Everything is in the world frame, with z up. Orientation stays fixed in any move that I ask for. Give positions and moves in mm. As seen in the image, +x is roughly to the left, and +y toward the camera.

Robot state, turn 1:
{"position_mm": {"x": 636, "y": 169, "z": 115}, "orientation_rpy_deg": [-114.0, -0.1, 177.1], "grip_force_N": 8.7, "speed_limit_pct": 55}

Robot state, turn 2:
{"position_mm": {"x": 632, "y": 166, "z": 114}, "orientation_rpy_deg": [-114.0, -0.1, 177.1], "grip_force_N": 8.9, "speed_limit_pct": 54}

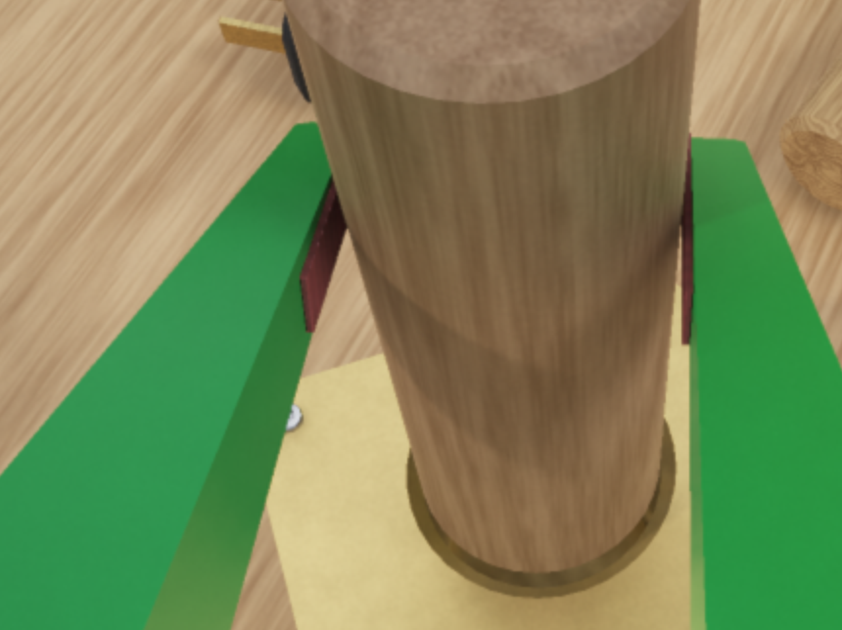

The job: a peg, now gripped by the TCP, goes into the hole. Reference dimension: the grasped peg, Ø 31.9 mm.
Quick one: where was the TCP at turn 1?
{"x": 636, "y": 169, "z": 115}
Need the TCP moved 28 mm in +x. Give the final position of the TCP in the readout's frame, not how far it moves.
{"x": 660, "y": 166, "z": 114}
